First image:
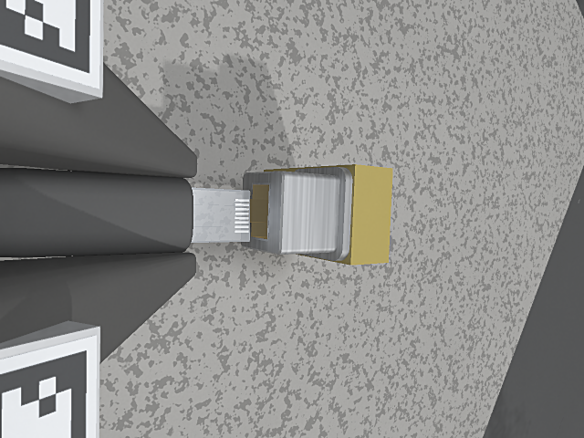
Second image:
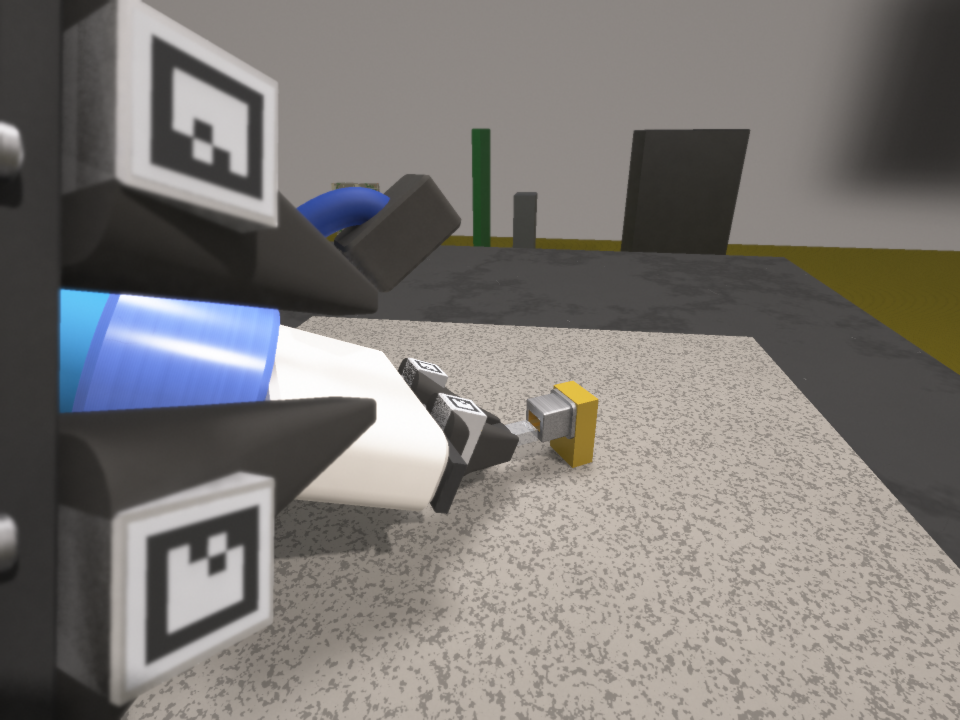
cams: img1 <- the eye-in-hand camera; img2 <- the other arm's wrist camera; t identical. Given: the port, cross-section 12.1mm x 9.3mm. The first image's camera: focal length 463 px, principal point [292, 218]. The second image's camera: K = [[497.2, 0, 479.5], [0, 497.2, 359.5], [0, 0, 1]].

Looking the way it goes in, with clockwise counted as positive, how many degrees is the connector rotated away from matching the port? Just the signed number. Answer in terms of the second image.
-2.9

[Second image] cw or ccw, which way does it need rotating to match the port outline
cw

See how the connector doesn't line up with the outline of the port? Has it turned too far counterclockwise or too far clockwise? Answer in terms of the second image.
counterclockwise

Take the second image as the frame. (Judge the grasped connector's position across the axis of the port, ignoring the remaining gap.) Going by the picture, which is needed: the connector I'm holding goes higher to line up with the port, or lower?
higher

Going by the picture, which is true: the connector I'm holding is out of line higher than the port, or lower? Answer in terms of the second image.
lower

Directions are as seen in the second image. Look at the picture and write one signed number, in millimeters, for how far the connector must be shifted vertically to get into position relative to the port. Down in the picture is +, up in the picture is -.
-4 mm

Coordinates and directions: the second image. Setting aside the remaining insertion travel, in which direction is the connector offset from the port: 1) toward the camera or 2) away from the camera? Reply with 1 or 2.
2

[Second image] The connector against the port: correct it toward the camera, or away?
toward the camera

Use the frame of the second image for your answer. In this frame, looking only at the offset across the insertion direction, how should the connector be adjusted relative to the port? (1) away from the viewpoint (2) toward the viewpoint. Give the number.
2
